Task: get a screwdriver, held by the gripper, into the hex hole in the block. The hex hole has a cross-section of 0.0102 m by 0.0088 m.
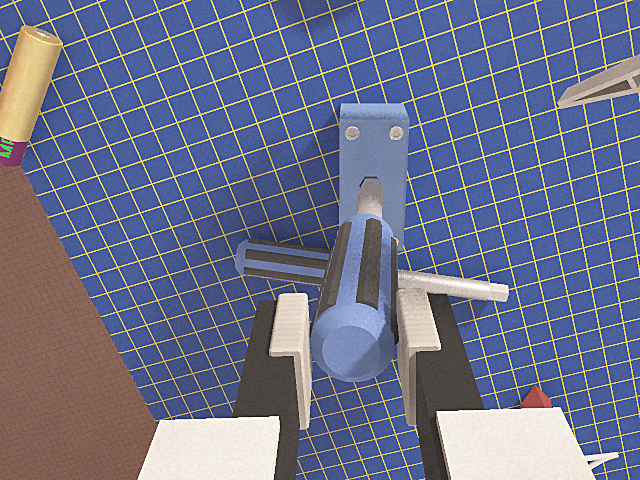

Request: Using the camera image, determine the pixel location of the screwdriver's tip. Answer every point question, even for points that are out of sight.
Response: [371, 188]

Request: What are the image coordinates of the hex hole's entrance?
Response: [370, 185]

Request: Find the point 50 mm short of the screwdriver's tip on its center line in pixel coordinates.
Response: [367, 224]

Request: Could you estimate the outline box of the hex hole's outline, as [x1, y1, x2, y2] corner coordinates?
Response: [359, 176, 381, 195]

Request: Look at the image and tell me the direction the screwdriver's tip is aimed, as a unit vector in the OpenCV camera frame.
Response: [0.11, -0.32, 0.94]

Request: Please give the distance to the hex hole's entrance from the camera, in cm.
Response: 28.4 cm

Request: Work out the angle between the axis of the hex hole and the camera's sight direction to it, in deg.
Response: 18°

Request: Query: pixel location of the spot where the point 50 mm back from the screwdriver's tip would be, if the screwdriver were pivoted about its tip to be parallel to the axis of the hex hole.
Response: [375, 233]

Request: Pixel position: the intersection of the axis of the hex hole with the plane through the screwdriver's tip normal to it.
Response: [371, 197]

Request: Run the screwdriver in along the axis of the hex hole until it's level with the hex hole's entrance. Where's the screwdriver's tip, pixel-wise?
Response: [370, 177]

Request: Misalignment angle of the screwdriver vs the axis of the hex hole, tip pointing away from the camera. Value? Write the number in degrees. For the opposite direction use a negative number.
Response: 4

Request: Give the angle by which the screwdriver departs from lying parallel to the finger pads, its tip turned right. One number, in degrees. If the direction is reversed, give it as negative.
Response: 4

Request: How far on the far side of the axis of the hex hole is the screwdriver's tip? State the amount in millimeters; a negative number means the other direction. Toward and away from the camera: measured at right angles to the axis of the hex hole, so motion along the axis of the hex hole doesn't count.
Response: -4

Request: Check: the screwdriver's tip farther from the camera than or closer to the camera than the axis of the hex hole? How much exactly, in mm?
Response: closer, 4 mm

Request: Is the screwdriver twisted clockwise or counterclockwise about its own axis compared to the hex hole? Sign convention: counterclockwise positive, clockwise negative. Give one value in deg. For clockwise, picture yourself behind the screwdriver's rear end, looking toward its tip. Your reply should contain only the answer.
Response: 3

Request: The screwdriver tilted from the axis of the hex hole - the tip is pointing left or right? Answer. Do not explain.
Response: right

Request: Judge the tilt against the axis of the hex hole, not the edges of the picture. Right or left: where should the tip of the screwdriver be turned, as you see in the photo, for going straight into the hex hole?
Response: left

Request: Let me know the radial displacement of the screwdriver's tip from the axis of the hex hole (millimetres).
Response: 4 mm
